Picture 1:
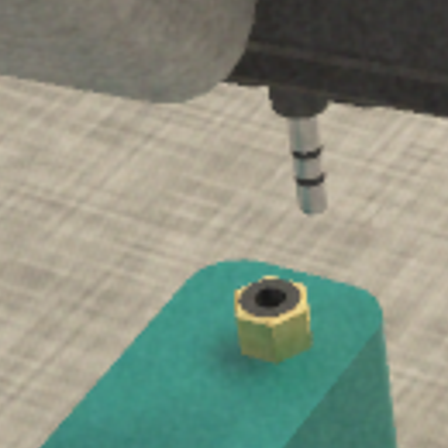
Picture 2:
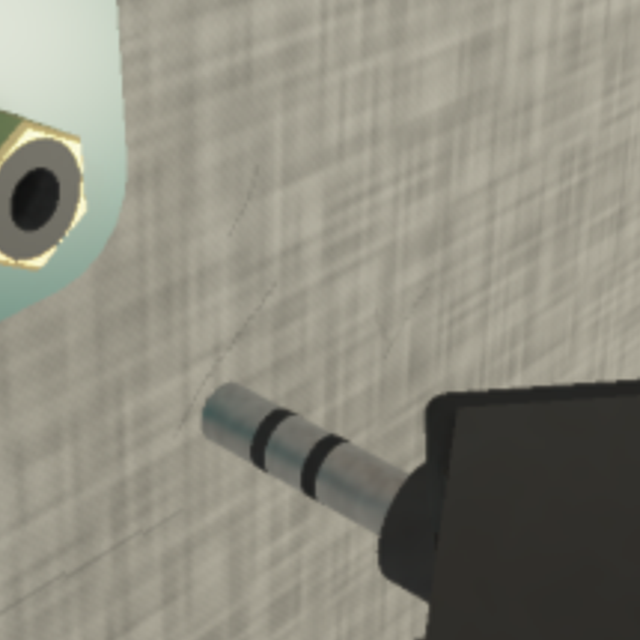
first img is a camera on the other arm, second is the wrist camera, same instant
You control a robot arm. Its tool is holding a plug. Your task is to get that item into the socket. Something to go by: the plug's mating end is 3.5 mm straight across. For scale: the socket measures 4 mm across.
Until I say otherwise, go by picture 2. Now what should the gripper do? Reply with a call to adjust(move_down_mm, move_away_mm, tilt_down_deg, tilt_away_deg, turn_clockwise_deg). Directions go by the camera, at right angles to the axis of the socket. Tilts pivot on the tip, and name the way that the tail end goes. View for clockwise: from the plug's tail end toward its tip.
adjust(-6.7, -4.9, -2, 0, 0)
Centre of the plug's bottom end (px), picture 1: (313, 209)
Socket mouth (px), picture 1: (269, 298)
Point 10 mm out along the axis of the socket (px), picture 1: (258, 226)
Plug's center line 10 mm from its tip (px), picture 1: (304, 133)
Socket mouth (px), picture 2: (34, 199)
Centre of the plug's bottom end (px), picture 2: (216, 407)
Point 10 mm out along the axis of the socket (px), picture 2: (153, 247)
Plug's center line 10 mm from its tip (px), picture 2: (356, 484)
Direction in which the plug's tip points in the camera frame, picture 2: [-0.69, -0.28, 0.67]
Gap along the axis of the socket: 14.7 mm
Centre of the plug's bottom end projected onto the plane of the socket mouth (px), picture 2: (40, 323)
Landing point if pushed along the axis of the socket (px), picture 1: (328, 316)

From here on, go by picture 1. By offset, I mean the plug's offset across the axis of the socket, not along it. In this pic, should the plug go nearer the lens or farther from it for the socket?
Farther

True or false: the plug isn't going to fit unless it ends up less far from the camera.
False
